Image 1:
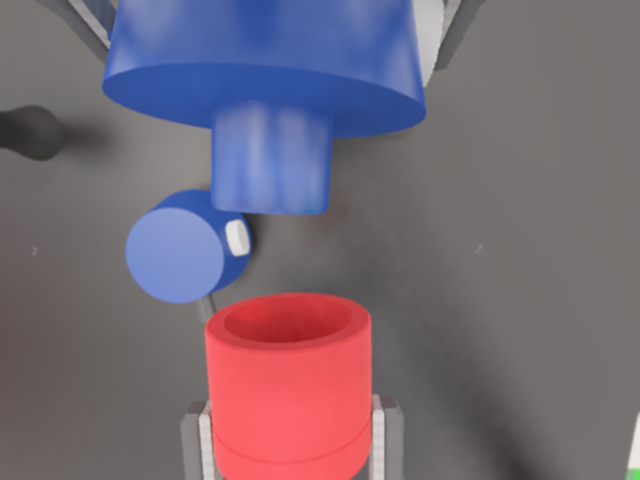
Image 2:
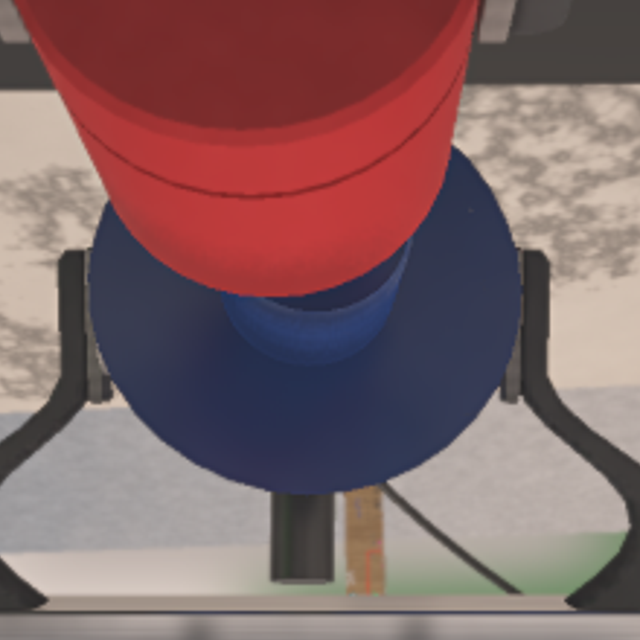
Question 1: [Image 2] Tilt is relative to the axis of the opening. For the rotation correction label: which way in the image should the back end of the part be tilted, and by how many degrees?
Right, 4°
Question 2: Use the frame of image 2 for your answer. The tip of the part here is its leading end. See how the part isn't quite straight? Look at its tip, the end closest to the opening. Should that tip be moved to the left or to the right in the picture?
Left
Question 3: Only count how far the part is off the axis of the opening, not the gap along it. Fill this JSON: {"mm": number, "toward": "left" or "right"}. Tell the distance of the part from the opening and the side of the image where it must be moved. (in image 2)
{"mm": 3.1, "toward": "left"}
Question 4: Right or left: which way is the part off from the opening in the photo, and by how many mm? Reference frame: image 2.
Right, 3.1 mm
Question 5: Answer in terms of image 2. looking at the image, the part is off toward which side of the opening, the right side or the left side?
the right side
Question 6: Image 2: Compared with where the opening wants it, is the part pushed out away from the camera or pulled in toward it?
Pushed out
